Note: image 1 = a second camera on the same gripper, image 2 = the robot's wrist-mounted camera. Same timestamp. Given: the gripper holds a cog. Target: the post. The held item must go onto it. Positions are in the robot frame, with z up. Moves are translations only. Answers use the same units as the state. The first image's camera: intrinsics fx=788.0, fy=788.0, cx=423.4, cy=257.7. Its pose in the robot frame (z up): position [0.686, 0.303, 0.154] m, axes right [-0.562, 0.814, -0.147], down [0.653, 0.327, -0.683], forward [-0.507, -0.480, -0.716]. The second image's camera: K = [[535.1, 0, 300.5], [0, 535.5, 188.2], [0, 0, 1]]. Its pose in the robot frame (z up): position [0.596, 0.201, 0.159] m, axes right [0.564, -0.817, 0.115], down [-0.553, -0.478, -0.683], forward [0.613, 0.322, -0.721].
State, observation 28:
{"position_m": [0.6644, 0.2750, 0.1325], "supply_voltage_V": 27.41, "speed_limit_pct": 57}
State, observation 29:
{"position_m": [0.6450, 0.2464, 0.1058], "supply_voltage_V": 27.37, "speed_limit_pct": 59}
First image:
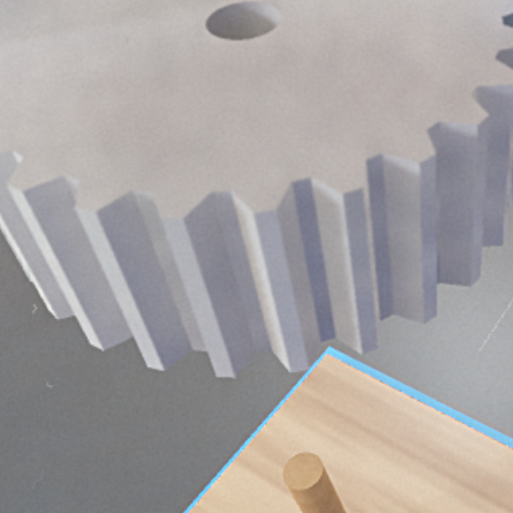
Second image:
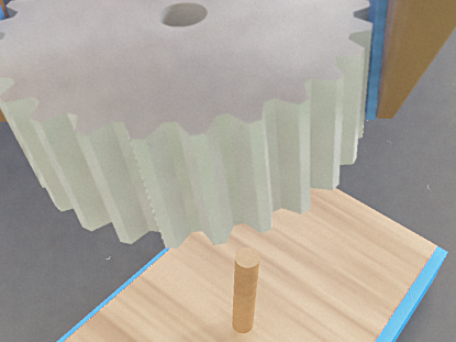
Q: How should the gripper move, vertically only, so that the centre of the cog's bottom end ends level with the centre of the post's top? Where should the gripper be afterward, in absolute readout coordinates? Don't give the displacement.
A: [0.6450, 0.2464, 0.0581]
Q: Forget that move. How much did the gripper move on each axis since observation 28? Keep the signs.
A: [-0.0194, -0.0286, -0.0267]
